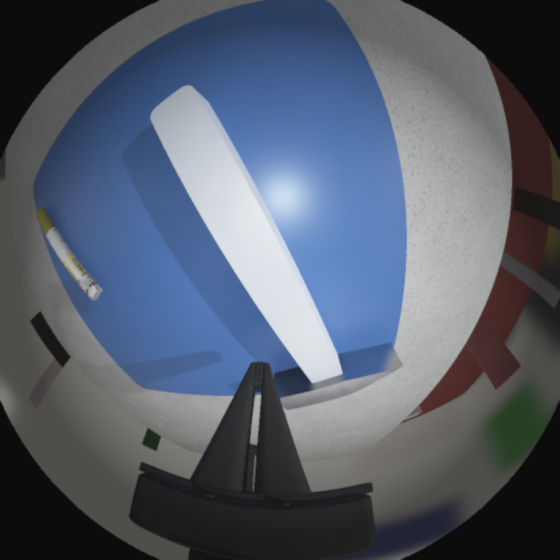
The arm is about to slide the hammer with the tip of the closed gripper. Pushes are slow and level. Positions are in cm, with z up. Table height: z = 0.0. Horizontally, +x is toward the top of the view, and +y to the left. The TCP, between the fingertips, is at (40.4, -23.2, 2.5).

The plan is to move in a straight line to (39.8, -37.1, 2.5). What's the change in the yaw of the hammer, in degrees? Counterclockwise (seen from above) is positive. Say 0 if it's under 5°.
0

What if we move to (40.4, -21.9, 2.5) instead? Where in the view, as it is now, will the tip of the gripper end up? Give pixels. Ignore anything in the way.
(243, 365)

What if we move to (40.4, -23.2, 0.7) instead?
(262, 348)

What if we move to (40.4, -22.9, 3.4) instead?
(255, 375)

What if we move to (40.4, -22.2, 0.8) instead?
(250, 348)

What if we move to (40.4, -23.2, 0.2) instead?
(263, 343)

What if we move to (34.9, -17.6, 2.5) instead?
(208, 393)
